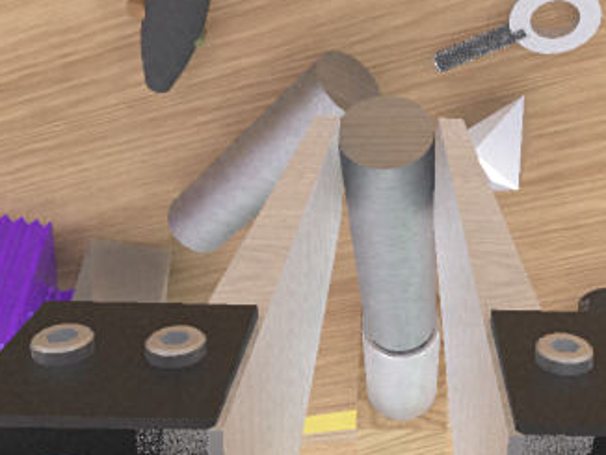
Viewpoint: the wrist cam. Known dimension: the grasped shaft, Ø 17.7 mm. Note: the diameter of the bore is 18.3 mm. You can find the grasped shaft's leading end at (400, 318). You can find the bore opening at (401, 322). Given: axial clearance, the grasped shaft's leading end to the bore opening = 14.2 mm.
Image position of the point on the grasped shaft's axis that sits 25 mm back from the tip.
(396, 264)
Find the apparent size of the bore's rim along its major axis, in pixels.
69
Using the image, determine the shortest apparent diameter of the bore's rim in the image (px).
61
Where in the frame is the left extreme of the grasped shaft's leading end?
(364, 319)
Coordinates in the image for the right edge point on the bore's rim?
(435, 322)
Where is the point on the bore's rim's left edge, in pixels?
(366, 323)
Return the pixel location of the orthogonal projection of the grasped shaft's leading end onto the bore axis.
(400, 295)
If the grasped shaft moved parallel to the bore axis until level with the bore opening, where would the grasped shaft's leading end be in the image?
(400, 344)
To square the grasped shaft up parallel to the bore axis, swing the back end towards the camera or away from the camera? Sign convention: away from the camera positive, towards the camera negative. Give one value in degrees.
0
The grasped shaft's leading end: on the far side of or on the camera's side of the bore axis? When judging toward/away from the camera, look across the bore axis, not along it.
Camera's side
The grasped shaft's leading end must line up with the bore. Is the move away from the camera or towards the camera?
Away
